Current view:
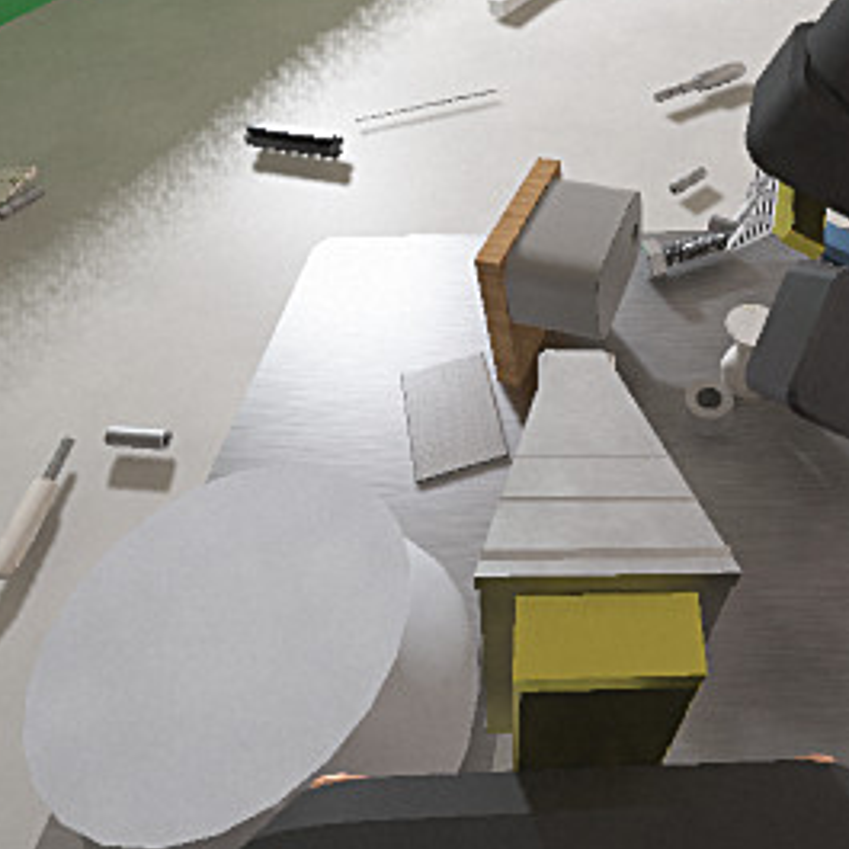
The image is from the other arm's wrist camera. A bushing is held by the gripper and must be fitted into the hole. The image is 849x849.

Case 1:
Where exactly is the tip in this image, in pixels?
(710, 222)
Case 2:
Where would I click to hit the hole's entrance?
(634, 235)
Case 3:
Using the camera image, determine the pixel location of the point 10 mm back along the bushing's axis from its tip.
(735, 229)
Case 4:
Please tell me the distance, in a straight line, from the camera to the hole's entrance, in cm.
29.3 cm
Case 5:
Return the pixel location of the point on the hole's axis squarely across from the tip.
(703, 247)
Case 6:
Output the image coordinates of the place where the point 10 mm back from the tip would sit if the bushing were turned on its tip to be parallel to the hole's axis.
(736, 226)
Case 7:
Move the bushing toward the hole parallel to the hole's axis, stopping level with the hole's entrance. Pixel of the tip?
(643, 211)
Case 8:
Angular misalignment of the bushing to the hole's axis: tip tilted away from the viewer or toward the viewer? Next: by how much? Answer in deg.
Can't tell exactly from this view: somewhere between 7° toward and 36° away. I'd look again from closer, or from another side.
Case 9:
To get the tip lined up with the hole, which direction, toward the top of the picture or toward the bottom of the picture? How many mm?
Down, 9 mm
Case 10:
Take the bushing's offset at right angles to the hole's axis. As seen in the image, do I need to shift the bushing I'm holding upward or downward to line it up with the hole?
downward
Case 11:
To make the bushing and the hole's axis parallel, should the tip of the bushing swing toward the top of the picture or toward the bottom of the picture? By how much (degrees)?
Hard to tell from this view: somewhere between 6° up and 22° down. I'd look again from closer, or from another side.
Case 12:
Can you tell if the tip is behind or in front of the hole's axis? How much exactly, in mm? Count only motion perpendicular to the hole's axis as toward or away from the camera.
Can't tell exactly from this view: somewhere between 4 mm behind and 27 mm behind. I'd look again from closer, or from another side.
